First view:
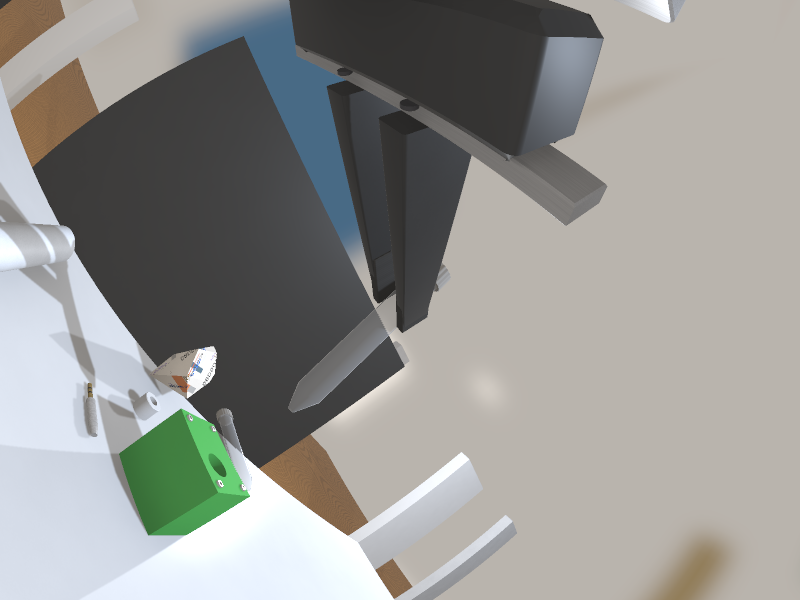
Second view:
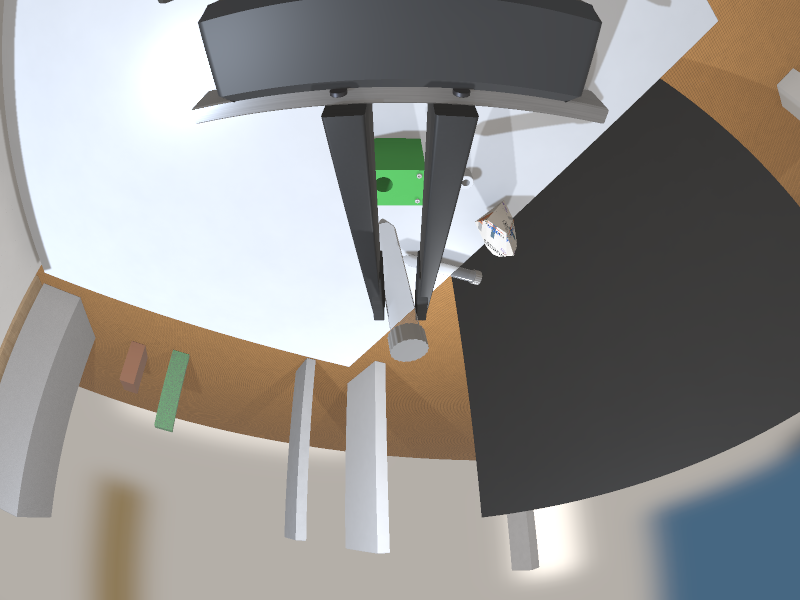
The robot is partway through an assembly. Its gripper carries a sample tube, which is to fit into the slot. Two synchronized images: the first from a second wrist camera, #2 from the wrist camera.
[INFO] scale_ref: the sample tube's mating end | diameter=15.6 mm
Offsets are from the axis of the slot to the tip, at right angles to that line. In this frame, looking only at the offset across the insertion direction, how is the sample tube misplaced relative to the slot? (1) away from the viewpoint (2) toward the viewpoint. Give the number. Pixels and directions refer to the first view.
2
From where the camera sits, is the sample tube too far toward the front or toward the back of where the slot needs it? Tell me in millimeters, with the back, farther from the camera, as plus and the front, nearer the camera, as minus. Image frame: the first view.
-7.9 mm
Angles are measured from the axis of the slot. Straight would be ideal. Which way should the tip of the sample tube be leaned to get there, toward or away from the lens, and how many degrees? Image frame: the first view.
Toward the lens, 4°
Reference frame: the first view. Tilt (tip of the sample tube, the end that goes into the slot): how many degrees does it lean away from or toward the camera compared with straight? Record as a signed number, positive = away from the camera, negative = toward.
4°
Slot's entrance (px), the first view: (217, 465)
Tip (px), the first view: (290, 410)
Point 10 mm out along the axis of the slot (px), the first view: (230, 456)
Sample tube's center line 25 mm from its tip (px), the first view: (323, 378)
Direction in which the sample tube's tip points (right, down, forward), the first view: [-0.70, 0.68, -0.23]
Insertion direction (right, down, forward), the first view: [-0.79, 0.54, -0.28]
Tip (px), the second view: (382, 220)
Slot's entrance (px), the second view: (383, 184)
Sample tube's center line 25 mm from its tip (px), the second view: (386, 241)
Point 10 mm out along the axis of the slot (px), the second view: (383, 191)
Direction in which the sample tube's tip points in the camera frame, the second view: [-0.15, -0.72, 0.68]
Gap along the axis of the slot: 57.6 mm
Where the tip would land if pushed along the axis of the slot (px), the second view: (382, 176)
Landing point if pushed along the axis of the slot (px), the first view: (210, 464)
